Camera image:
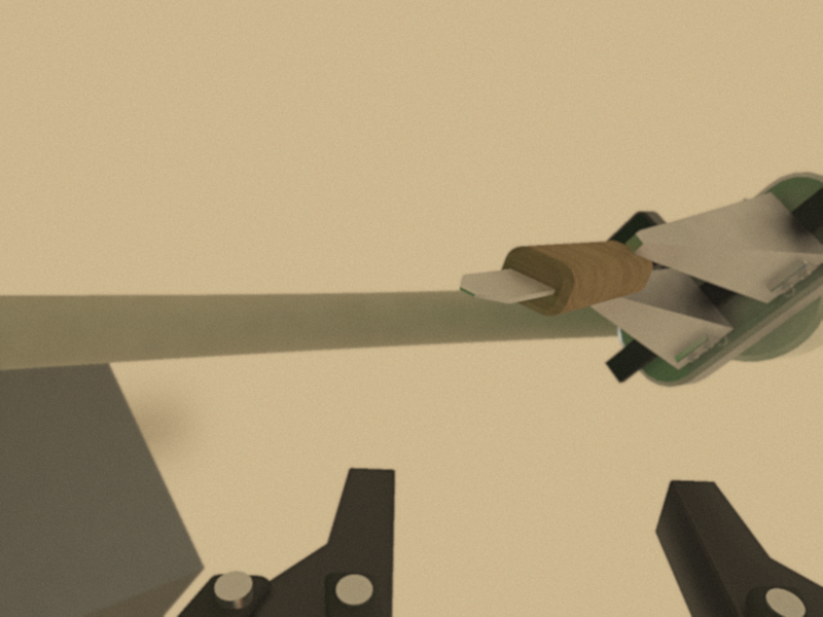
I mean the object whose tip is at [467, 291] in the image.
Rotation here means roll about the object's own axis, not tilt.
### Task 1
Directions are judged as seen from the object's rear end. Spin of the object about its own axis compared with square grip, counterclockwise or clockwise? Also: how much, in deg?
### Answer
clockwise, 25.5°

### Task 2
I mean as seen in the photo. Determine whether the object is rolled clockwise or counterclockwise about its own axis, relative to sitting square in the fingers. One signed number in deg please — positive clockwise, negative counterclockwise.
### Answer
-25.5

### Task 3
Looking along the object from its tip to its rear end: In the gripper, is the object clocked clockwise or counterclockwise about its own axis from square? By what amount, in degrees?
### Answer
counterclockwise, 25.5°

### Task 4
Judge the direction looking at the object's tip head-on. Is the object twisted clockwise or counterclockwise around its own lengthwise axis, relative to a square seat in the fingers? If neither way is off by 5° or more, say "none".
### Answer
counterclockwise
